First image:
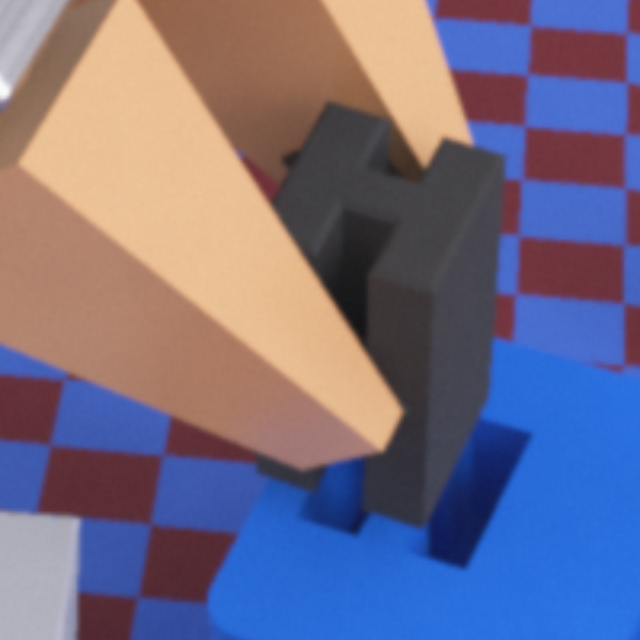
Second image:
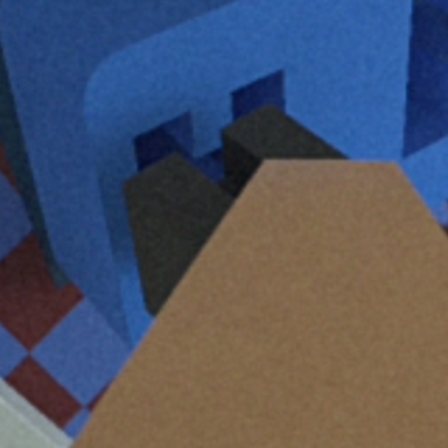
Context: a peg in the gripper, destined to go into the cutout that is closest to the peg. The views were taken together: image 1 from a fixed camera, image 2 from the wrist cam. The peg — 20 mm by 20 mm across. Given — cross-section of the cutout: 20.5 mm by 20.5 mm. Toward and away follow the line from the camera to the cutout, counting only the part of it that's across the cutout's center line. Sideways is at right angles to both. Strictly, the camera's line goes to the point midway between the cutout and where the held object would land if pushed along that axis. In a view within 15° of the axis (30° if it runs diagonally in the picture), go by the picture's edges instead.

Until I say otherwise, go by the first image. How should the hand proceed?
Swing the peg's rear end 3° to the left, pivoting on its leading end. Shift the peg 4 mm to the right and 2 mm nearer to the camera. Then slide it straight in.
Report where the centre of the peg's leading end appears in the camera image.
(373, 438)
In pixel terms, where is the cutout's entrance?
(414, 475)
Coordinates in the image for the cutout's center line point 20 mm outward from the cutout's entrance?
(409, 364)
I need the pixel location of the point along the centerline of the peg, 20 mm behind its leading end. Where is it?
(376, 328)
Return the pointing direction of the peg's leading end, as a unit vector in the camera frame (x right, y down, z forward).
[0.07, 0.56, 0.82]
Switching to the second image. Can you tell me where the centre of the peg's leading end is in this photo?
(201, 204)
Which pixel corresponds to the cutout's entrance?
(217, 169)
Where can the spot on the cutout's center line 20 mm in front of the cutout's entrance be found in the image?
(321, 263)
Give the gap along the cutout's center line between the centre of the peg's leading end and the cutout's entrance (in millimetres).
4
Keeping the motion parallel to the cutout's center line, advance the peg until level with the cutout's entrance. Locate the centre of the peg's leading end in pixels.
(181, 185)
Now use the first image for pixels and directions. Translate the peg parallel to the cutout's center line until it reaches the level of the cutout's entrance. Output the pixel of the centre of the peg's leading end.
(374, 461)
